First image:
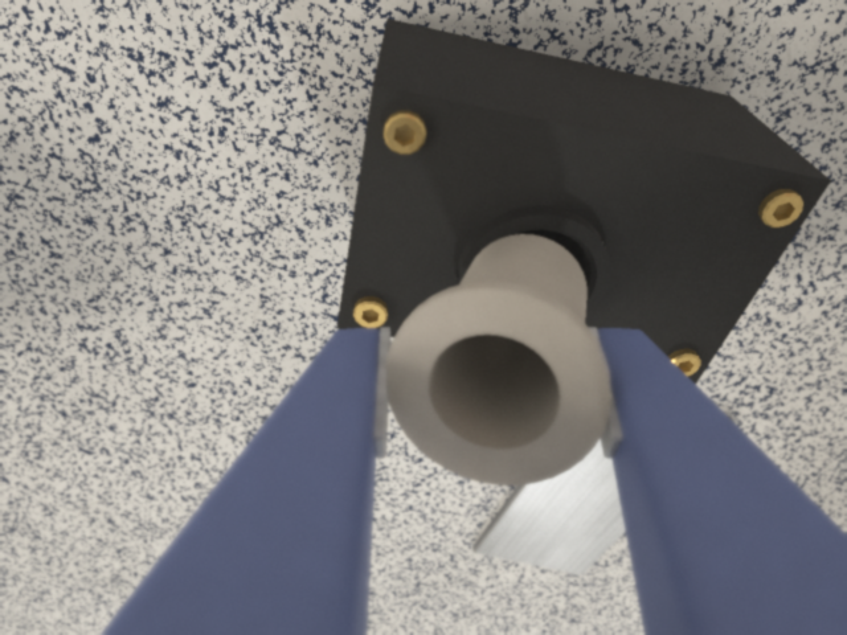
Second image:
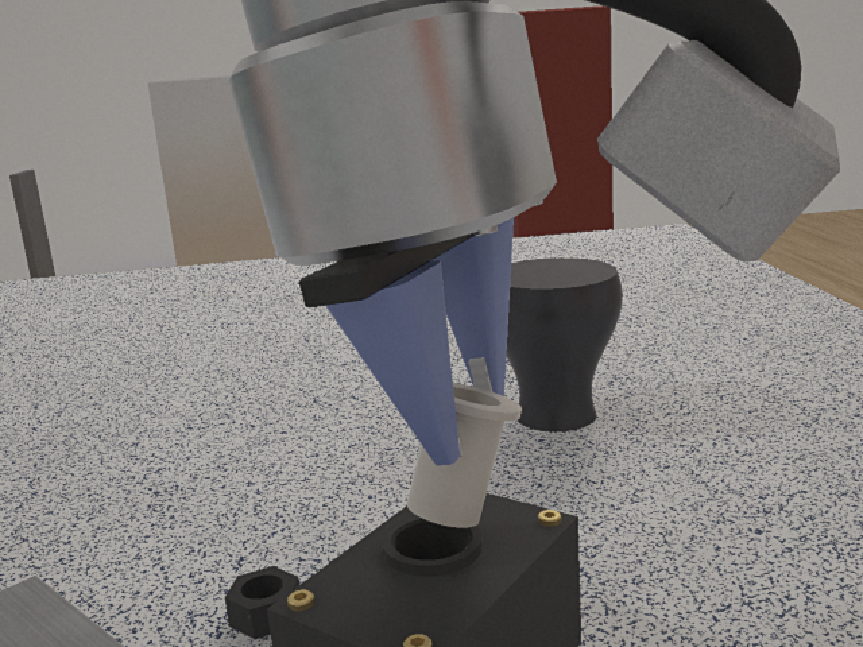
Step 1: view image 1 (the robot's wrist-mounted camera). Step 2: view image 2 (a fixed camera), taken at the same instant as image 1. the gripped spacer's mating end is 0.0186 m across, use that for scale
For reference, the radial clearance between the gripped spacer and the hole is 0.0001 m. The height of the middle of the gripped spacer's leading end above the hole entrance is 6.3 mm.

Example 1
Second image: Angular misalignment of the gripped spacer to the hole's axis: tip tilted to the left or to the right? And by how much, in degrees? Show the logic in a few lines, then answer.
Tip at (442, 511)
30 mm back along its center line: (471, 396)
If it were straight, that would be at (434, 399)
The difference has a component of 38.0 px to the right
At about 4.14 px/mm, that's 38.0 / 4.14 = 9.2 mm
Its back end leans asin(9.2 / 30) = 18° that way, so its tip points to the left
So: Left, 18 degrees
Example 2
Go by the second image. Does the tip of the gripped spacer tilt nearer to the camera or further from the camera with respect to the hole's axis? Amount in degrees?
Nearer, 9 degrees
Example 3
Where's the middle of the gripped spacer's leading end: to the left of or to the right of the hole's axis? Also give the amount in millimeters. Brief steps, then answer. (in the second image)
Tip at (442, 511), hole at (431, 537)
Gap along the axis ≈ 6.3 mm
Pushed straight in, it lands at (444, 533)
Its miss has a component of 12.9 px to the right
Scale that way ≈ 4.0 px/mm
Offset = 12.9 / 4.0 = 3.2 mm
So: Right, 3.2 mm
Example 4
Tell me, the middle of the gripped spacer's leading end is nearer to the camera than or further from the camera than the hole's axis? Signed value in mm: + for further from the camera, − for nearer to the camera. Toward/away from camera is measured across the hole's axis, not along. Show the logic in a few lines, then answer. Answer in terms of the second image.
The second image: tip at (442, 511), hole at (431, 537)
The first image: tip at (524, 292), hole at (534, 282)
Let g be the gap along the axis, d the offset away from the second image's camera, and s the offset to the right in the second image
s ≈ 3.2 mm
In the second image it looks 6.1 mm out along the axis: 0.86 g + 0.51 d = 6.1
In the first image it looks -1.8 mm across the axis (right is positive): -0.99 d - 0.14 s = -1.8
Solving: g = 6.3 mm, d = 1.4 mm
So: 1.4
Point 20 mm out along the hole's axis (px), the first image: (553, 364)
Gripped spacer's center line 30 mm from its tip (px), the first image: (492, 393)
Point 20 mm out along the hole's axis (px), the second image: (426, 464)
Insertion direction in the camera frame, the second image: [0.07, 0.96, 0.29]
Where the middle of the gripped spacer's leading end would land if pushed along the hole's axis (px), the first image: (519, 270)
